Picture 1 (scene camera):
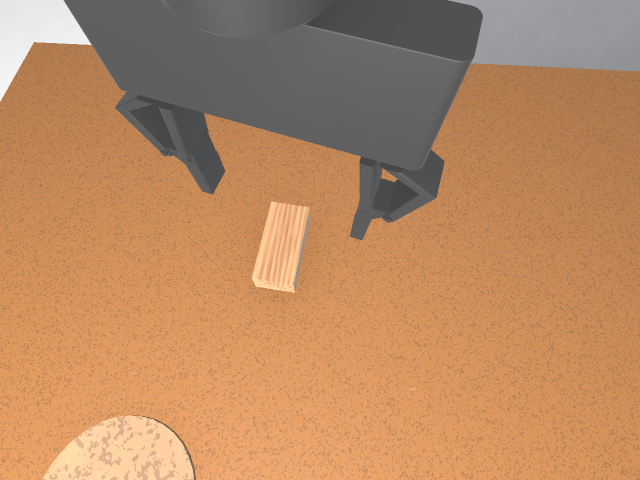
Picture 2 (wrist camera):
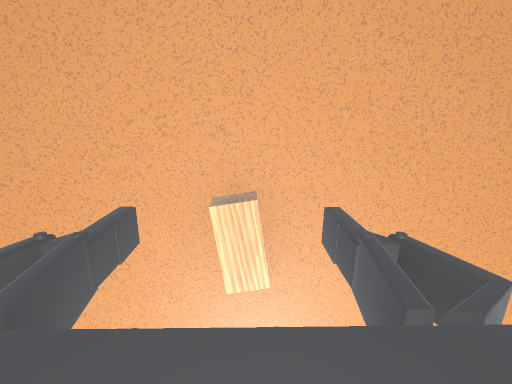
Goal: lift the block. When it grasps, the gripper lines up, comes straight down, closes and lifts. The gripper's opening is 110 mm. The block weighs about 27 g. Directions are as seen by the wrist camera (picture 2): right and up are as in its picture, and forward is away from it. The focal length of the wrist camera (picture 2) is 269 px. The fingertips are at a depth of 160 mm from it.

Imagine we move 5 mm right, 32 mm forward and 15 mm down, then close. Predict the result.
It's held firmly, and lifts cleanly.
